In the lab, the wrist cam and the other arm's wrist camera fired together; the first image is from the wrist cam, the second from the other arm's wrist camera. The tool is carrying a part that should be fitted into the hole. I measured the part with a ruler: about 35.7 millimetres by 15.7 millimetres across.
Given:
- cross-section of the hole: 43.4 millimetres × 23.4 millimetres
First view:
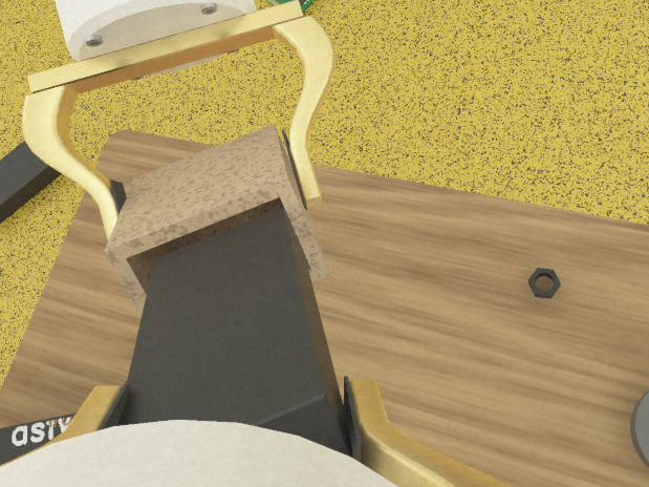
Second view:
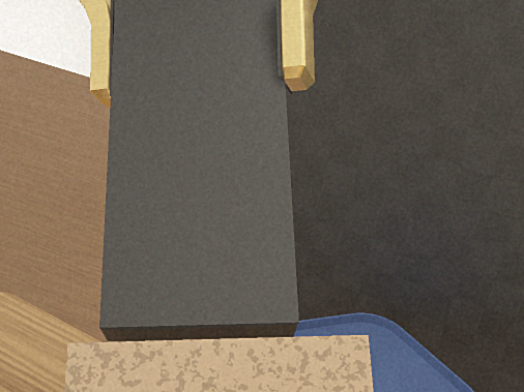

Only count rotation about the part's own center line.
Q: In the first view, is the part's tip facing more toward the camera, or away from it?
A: away
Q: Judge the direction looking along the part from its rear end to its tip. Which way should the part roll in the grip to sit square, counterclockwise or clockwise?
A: clockwise
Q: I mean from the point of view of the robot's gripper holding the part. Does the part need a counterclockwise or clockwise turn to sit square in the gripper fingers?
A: clockwise
